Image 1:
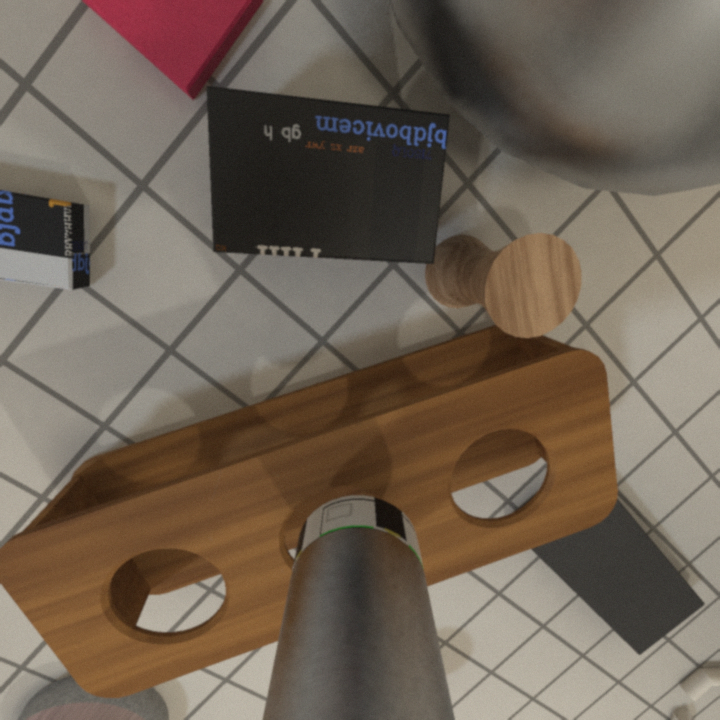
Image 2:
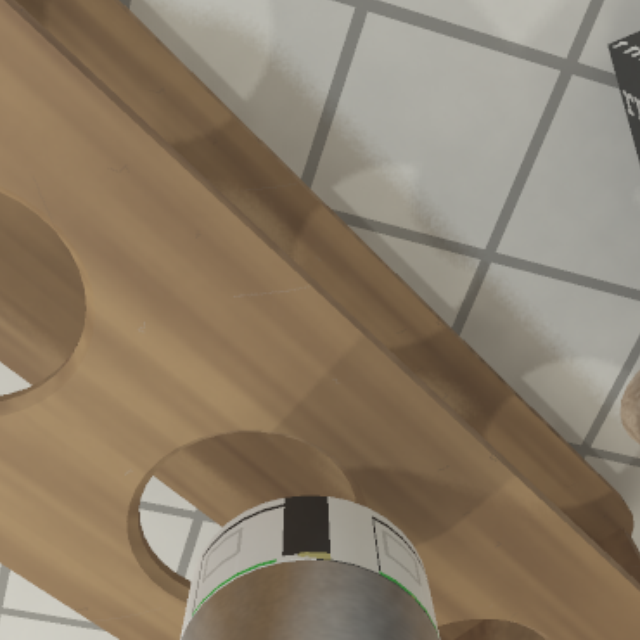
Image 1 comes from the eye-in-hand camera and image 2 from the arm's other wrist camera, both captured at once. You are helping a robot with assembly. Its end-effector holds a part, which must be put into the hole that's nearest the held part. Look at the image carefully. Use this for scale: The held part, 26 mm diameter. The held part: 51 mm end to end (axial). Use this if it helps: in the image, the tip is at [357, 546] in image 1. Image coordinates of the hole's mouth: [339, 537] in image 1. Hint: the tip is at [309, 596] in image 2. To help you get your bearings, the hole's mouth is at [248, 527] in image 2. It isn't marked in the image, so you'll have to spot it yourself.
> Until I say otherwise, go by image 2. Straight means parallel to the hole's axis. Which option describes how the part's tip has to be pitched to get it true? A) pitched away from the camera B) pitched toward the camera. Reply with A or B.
B

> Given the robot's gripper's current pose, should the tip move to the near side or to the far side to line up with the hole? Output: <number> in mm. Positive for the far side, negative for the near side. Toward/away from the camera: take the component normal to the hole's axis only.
-0.1

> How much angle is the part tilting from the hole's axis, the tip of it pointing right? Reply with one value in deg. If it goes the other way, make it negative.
2.7

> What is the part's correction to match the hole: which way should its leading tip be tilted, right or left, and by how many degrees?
Left, 2.7 degrees

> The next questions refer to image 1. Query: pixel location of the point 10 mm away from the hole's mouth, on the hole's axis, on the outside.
[343, 568]

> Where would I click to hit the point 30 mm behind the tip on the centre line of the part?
[358, 694]

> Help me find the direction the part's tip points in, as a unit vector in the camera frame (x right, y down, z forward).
[-0.01, -0.27, 0.96]

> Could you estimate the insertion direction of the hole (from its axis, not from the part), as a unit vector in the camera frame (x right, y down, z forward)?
[-0.15, -0.28, 0.95]

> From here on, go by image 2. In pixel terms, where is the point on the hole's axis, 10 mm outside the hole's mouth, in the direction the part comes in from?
[246, 595]

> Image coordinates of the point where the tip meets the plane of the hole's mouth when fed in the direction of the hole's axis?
[304, 525]

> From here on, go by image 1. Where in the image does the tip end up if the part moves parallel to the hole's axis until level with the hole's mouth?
[351, 515]
